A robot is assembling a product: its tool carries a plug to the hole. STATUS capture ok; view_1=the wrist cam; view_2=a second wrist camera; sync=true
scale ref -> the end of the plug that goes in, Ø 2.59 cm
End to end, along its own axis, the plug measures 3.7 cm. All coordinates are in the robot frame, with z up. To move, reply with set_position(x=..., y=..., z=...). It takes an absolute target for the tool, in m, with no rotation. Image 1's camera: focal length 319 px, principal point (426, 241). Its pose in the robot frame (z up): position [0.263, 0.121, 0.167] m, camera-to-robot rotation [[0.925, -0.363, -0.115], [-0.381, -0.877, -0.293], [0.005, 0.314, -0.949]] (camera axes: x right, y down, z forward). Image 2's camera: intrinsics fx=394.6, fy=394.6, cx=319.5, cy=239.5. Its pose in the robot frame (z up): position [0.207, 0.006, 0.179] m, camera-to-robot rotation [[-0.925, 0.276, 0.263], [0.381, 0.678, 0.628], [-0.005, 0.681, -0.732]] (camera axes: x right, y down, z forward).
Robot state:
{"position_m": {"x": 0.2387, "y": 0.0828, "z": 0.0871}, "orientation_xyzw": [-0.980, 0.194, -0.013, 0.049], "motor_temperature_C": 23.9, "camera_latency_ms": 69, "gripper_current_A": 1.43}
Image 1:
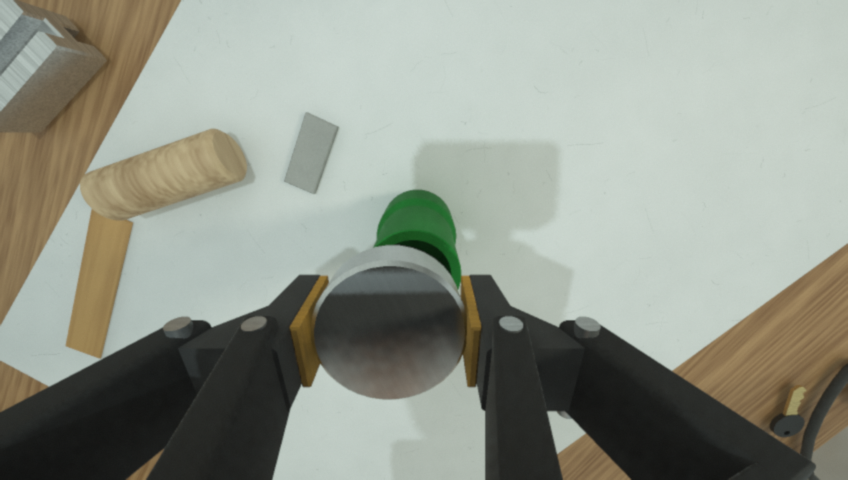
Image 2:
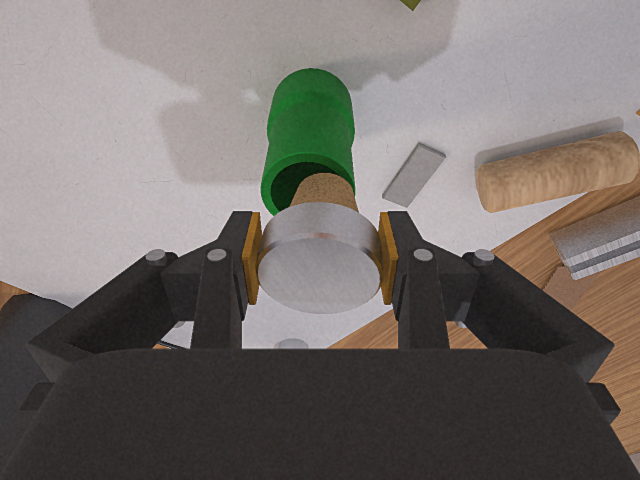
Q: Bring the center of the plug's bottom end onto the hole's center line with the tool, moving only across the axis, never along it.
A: set_position(x=0.2442, y=0.0805, z=0.0871)
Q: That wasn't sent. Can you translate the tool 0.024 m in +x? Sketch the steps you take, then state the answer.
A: Now at {"x": 0.2387, "y": 0.0828, "z": 0.0871}
Move by {"x": 0.0240, "y": 0.0000, "z": 0.0000}
x: 0.2387 + 0.0240 = 0.2627
y: 0.0828 + 0.0000 = 0.0828
z: 0.0871 + 0.0000 = 0.0871
Answer: set_position(x=0.2627, y=0.0828, z=0.0871)
